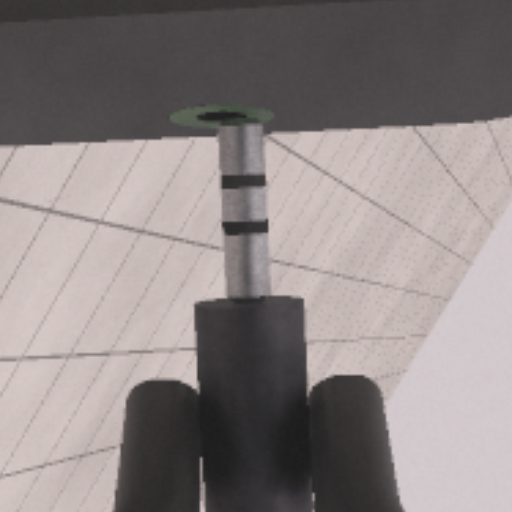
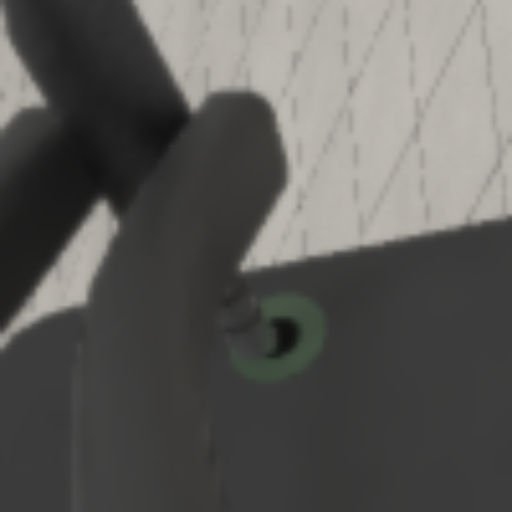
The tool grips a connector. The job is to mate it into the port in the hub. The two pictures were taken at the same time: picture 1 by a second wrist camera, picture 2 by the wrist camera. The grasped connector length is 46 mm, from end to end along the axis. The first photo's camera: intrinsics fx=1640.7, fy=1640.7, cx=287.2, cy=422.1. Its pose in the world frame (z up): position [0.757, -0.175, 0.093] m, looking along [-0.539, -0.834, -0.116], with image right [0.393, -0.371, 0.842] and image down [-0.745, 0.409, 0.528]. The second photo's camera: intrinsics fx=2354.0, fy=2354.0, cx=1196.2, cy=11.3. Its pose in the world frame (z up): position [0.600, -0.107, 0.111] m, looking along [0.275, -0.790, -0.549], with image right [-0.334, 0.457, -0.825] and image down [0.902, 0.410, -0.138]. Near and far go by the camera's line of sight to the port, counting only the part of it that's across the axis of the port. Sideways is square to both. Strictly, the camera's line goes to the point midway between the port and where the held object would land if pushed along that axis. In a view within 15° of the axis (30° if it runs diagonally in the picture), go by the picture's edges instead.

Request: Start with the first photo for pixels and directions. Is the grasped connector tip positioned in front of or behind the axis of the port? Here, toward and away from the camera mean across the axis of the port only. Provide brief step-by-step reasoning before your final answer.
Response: The first photo: leading end at (240, 118), port at (221, 116)
The second photo: leading end at (257, 348), port at (277, 337)
Let g be the gap along the axis, d the offset away from the first photo's camera, and s the offset to the right in the first photo
s ≈ 1.4 mm
In the first photo it looks 0.2 mm out along the axis: 0.98 g + 0.21 d = 0.2
In the second photo it looks -1.7 mm across the axis (right is positive): 0.63 d - 0.78 s = -1.7
Solving: g = 0.4 mm, d = -1.0 mm
Answer: in front

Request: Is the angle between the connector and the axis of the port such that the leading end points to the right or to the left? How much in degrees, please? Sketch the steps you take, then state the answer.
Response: Leading end at (240, 118)
20 mm back along its center line: (252, 378)
If it were straight, that would be at (246, 380)
The difference has a component of 6.6 px to the right
At about 13.0 px/mm, that's 6.6 / 13.0 = 0.5 mm
Its rear end leans asin(0.5 / 20) = 1° that way, so its leading end points to the left
Answer: left, 1 degree

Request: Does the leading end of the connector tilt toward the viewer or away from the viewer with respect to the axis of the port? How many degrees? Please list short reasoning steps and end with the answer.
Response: If it were straight, the connector would be seen about 78° from end-on
It's seen about 89° from end-on
Its rear end leans 89 - 78 = 11° away from the viewer, so its leading end points toward the viewer
Answer: toward, 11 degrees
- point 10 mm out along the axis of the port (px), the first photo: (224, 246)
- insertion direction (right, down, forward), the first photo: [-0.03, -1.00, 0.03]
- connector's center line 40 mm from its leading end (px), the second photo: (66, 12)
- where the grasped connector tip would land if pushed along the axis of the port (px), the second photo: (259, 350)
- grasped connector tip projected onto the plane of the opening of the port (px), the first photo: (240, 113)

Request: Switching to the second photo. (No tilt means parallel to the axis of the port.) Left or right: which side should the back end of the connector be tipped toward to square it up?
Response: Left

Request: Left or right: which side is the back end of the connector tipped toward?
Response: Right
